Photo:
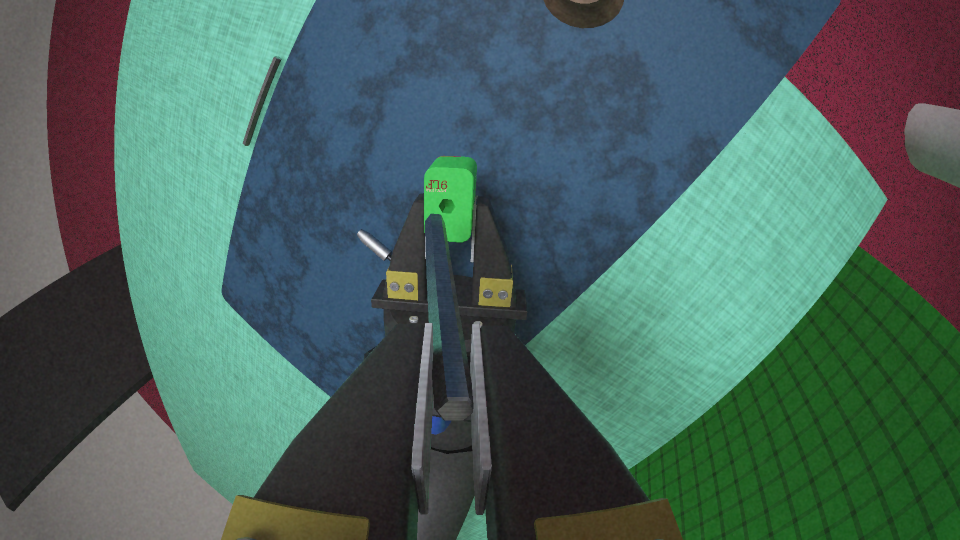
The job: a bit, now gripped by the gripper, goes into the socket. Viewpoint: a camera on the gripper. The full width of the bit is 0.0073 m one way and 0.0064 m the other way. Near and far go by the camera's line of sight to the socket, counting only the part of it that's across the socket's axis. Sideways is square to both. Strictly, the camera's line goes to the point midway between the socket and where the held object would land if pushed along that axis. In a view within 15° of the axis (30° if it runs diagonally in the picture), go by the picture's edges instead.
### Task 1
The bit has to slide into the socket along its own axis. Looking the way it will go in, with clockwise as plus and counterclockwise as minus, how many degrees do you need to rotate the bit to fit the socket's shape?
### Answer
-6°
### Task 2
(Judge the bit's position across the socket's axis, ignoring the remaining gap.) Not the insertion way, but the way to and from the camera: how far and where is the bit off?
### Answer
5 mm too close to the camera
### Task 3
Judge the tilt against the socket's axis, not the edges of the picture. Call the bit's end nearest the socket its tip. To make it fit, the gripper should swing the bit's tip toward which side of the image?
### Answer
Right
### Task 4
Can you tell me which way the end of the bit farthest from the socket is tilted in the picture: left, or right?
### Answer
Right
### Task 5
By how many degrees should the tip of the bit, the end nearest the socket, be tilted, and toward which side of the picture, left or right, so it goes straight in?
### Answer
10° to the right
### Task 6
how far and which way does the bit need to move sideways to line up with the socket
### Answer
2 mm right
